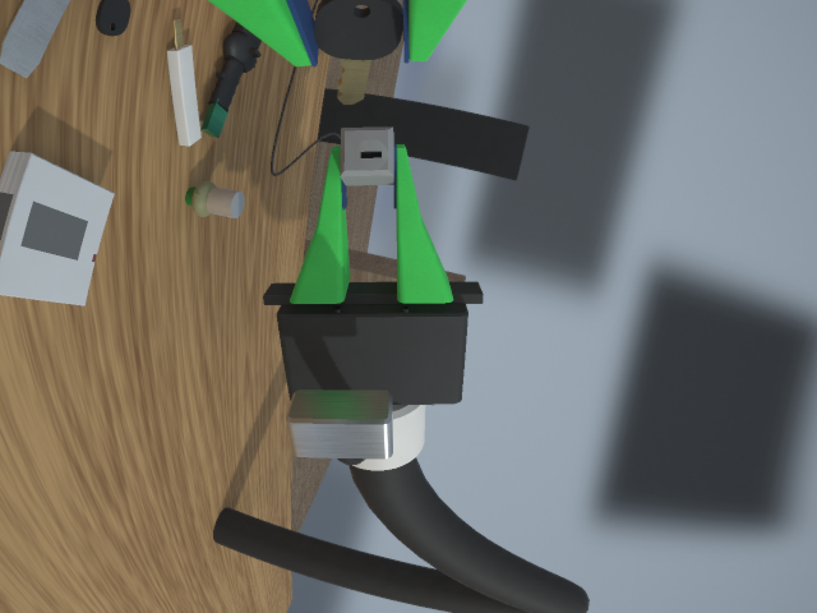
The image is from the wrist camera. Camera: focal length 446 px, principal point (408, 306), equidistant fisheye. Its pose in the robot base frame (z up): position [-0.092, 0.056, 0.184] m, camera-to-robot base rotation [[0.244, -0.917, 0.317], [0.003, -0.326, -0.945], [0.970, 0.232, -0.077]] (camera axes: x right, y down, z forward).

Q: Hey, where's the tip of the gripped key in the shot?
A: (347, 101)
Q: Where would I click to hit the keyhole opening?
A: (371, 154)
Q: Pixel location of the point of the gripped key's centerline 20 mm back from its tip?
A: (354, 53)
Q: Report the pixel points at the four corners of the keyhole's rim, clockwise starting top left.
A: (360, 151), (381, 151), (381, 157), (360, 158)
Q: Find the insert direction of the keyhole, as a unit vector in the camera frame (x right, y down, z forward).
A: [-0.02, -0.08, 1.00]
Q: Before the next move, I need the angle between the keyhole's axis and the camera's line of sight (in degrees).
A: 15
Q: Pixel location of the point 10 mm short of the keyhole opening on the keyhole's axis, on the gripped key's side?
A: (369, 148)
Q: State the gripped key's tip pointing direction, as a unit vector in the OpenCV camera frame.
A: [-0.19, 0.22, 0.95]
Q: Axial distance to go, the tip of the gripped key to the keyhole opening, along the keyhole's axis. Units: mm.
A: 68.0 mm
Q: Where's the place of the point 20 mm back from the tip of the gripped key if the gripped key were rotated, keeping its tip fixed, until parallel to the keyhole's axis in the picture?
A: (339, 73)
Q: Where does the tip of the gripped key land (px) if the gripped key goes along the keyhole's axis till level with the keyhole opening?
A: (365, 157)
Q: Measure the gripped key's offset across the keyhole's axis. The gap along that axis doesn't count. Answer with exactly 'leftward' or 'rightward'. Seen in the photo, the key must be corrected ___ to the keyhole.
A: rightward
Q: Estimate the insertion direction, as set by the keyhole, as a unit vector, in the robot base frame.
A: [0.39, -0.91, -0.11]
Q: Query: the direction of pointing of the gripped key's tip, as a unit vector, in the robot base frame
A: [0.05, -0.98, -0.21]
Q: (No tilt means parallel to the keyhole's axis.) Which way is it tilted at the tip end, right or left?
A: left
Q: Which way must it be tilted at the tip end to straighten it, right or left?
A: right
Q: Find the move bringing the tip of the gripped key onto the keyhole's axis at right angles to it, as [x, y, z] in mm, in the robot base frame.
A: [1.7, 0.4, 2.2]
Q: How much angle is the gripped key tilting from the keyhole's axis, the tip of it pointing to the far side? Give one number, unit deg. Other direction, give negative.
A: -15
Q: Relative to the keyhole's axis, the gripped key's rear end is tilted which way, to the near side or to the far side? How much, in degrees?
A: 15° to the far side
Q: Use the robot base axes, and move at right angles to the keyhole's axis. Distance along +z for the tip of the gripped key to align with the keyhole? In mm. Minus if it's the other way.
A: 2.2
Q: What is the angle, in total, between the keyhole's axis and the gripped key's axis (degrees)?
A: 21
